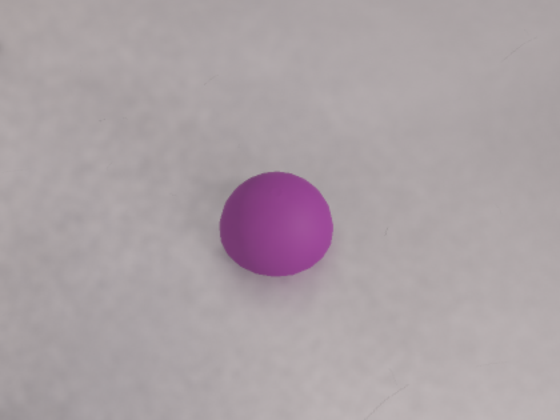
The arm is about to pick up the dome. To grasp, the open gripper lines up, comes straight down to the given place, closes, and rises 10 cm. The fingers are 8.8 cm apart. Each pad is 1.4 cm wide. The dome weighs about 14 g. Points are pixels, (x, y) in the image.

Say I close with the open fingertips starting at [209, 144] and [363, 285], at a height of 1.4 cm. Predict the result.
It slips out of the fingers as they lift.
